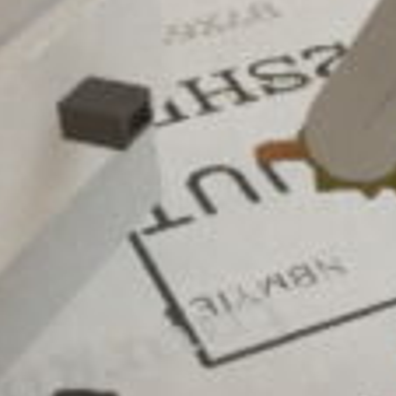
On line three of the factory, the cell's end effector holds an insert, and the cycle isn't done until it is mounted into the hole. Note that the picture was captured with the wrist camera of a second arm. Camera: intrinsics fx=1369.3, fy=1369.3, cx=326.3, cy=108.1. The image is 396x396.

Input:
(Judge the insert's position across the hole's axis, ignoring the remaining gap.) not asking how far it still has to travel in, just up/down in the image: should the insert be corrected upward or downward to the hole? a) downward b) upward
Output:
b
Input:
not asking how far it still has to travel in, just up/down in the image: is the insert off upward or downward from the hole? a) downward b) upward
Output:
a
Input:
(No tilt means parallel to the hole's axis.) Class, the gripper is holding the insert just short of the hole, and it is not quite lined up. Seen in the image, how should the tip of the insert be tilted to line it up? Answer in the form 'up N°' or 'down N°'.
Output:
up 13.3°
